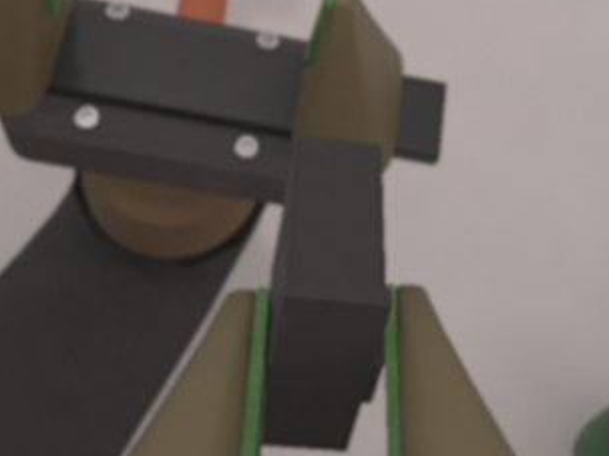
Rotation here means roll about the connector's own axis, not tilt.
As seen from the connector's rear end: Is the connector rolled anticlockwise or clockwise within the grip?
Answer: clockwise
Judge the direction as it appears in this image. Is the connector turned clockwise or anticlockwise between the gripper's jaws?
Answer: clockwise
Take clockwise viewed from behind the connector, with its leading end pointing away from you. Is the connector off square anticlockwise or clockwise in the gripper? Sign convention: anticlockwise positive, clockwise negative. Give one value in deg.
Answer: -11.5
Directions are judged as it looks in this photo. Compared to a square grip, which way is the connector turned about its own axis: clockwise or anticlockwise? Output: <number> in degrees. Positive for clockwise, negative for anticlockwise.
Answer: 11.5
